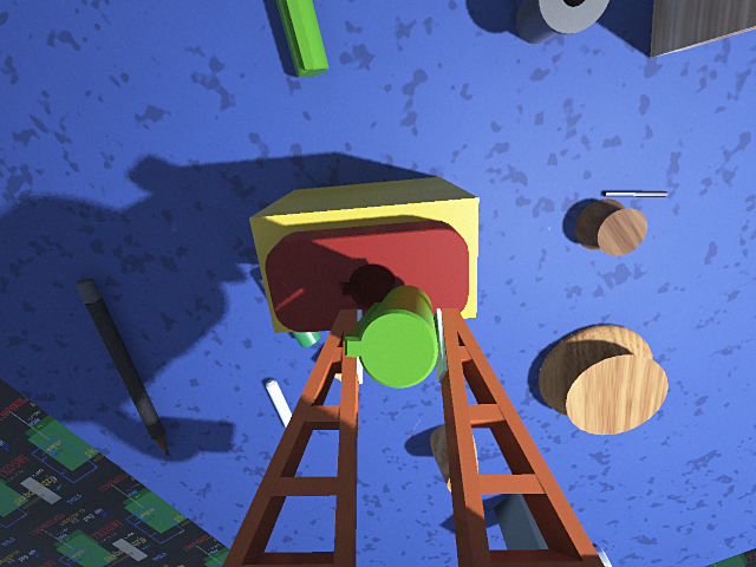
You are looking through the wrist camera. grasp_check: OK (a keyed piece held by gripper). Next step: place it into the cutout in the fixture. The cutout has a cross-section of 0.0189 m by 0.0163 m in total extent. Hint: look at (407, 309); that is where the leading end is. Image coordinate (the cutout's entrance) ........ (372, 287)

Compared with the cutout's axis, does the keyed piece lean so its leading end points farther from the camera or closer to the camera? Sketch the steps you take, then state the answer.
Leading end at (407, 309)
30 mm back along its center line: (401, 330)
If it were straight, that would be at (417, 363)
The difference has a component of 31.2 px closer to the camera
At about 3.56 px/mm, that's 31.2 / 3.56 = 8.8 mm
Its rear end leans asin(8.8 / 30) = 17° that way, so its leading end points farther from the camera
=> Farther

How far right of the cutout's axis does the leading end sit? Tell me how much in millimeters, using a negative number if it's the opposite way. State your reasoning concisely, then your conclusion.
Leading end at (407, 309), cutout at (372, 287)
Gap along the axis ≈ 8.0 mm
Pushed straight in, it lands at (405, 298)
Its miss has a component of 31.6 px right
Scale that way ≈ 2.93 px/mm
Offset = 31.6 / 2.93 = 10.8 mm
=> 10.8

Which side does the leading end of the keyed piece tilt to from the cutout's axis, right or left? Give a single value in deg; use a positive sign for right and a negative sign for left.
6

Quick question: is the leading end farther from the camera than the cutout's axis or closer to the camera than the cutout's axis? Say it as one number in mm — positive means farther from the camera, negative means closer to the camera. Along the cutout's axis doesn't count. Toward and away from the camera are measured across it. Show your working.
Leading end at (407, 309), cutout at (372, 287)
Gap along the axis ≈ 8.0 mm
Pushed straight in, it lands at (405, 298)
Its miss has a component of 14.4 px farther from the camera
Scale that way ≈ 2.69 px/mm
Offset = 14.4 / 2.69 = 5.4 mm
=> 5.4

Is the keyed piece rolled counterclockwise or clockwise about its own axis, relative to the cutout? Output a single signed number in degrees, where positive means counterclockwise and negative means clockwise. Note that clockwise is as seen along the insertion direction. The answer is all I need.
-4

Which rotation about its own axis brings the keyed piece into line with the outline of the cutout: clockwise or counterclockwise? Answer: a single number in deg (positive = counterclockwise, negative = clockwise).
4
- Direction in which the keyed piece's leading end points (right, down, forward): [0.13, -0.09, 0.99]
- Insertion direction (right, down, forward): [0.00, -0.37, 0.93]
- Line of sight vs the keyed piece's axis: 10°
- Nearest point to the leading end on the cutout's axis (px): (372, 297)
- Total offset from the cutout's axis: 12.0 mm
